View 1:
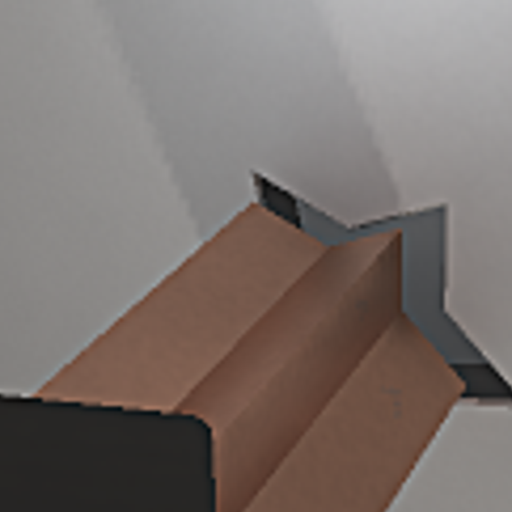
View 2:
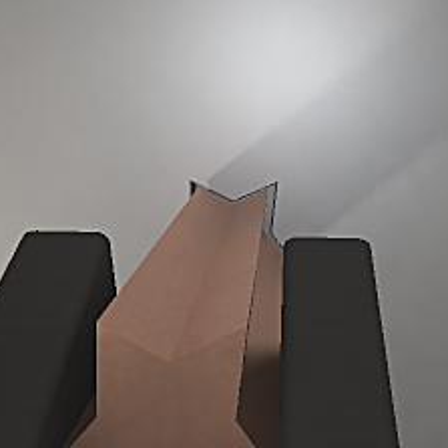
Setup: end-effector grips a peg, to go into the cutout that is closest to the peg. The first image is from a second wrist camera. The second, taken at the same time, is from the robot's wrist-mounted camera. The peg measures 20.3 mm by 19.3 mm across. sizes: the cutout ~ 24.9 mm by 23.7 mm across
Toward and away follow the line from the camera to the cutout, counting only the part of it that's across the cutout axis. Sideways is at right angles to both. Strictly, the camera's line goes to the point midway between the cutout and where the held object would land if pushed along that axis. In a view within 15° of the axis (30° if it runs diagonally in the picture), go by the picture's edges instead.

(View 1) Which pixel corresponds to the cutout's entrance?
x=357, y=317
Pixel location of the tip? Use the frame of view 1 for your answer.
x=336, y=316
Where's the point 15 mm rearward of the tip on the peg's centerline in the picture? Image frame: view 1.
x=238, y=429
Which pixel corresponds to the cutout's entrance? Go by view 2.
x=231, y=246
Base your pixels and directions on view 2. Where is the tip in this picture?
x=231, y=239
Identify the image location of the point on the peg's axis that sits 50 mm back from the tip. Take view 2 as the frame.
x=179, y=397
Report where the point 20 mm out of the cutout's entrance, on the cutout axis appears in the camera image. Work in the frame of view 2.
x=218, y=287
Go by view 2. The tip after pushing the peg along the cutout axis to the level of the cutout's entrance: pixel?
x=231, y=238
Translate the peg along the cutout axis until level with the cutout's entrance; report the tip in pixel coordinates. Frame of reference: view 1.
x=342, y=308
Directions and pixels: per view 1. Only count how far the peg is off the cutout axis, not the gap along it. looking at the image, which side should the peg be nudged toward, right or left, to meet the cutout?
right
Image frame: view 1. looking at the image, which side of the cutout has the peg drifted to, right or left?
left
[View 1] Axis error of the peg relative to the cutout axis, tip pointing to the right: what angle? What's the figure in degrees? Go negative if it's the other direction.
0
